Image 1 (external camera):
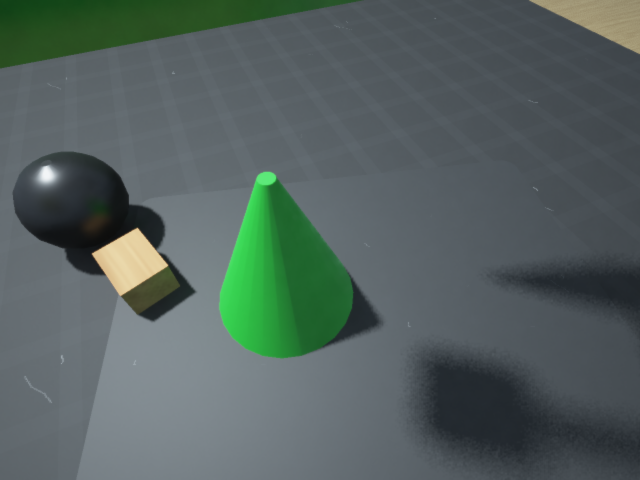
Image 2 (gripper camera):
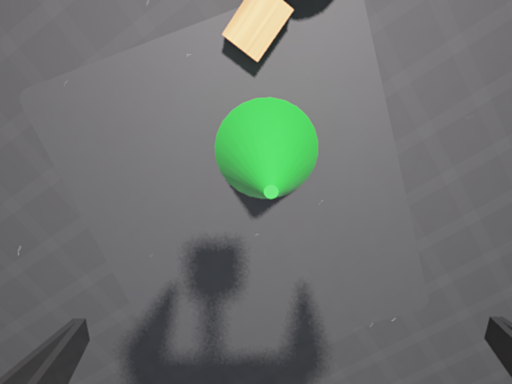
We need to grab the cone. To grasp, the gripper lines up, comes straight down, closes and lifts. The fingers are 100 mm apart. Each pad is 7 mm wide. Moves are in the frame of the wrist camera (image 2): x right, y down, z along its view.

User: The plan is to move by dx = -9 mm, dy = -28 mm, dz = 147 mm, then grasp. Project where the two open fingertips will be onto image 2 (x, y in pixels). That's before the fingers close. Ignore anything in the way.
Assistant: (176, 202) and (331, 201)

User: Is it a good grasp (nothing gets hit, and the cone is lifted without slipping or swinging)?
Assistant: No

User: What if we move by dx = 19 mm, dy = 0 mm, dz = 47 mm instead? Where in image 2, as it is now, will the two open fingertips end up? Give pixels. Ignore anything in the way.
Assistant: (194, 283) and (459, 282)

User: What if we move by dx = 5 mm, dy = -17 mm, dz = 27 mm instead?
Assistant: (140, 246) and (449, 244)
